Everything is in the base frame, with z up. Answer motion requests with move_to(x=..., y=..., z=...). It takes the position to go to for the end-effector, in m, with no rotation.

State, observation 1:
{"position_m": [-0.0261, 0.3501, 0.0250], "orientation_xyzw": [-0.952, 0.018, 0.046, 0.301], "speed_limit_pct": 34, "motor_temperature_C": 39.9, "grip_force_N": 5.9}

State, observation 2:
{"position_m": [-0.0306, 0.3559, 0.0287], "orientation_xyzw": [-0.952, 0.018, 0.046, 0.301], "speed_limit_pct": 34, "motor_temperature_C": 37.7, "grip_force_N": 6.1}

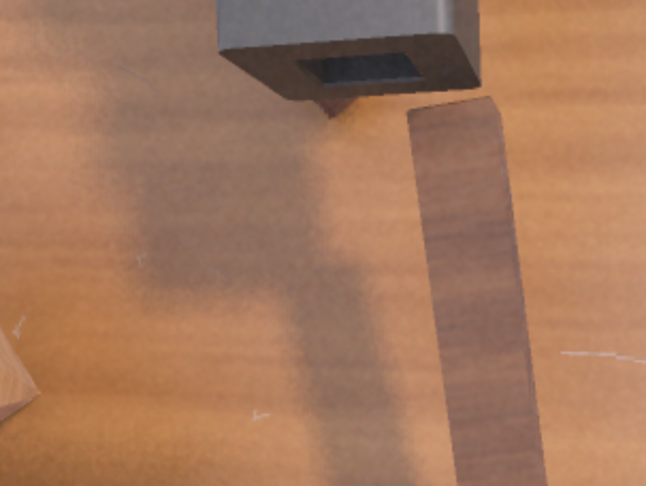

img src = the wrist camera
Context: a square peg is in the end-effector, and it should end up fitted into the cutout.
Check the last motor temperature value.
37.7 C
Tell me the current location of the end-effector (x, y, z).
[-0.0306, 0.3559, 0.0287]
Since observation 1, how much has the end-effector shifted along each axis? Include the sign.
[-0.0045, 0.0058, 0.0037]
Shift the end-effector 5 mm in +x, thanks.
move_to(x=-0.0256, y=0.3559, z=0.0287)
